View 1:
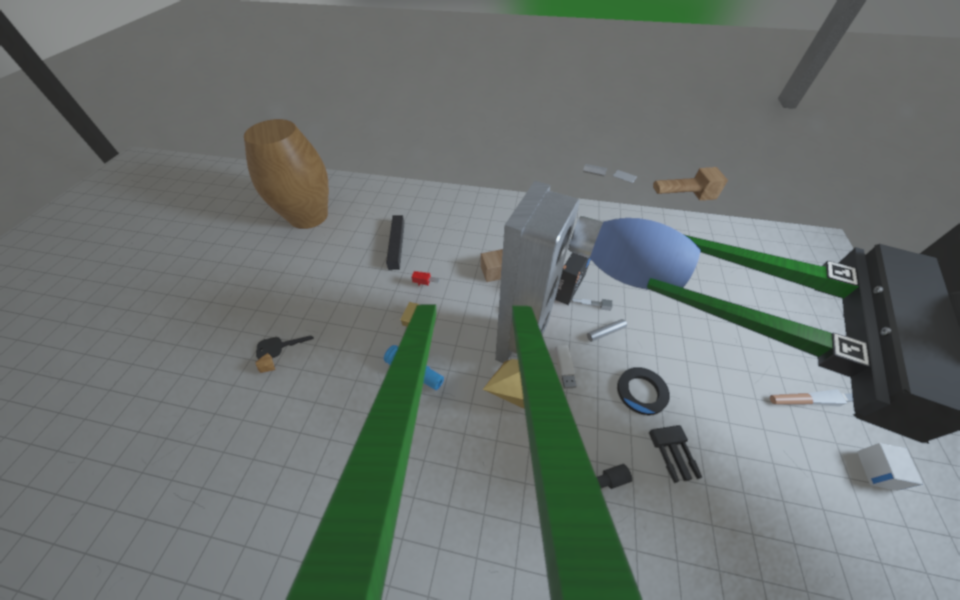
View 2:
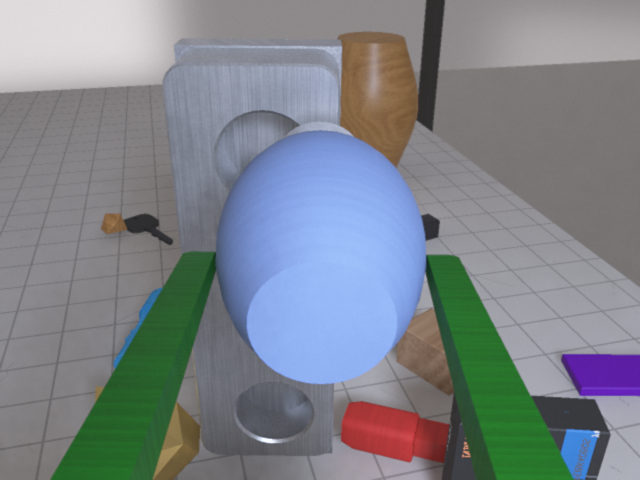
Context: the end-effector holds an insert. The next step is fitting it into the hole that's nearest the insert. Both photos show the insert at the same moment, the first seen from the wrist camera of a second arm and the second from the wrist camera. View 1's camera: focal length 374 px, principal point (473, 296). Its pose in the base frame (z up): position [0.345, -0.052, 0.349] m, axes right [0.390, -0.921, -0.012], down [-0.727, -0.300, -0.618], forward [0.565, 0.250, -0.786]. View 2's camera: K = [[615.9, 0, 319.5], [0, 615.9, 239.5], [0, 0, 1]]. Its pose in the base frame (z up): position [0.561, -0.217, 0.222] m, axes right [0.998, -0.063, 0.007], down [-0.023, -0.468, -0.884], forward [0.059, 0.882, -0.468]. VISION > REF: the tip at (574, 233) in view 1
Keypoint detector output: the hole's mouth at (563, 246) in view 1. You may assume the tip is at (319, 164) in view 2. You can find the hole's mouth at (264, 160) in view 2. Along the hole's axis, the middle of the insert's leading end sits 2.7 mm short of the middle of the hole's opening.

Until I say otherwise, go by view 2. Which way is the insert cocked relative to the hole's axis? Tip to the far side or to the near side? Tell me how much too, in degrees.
1 deg to the near side

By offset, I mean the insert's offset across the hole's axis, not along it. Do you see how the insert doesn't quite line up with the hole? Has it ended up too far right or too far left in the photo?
It's ended up too far right.

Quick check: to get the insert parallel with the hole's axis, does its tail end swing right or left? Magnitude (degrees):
1 deg left
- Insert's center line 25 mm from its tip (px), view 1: (606, 243)
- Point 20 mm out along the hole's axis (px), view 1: (590, 254)
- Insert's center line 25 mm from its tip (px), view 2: (319, 197)
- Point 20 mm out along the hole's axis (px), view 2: (258, 184)
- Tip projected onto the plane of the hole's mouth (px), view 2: (319, 161)
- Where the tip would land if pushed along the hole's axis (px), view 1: (570, 232)

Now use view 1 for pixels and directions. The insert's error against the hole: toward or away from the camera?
Away

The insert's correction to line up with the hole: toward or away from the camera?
Toward
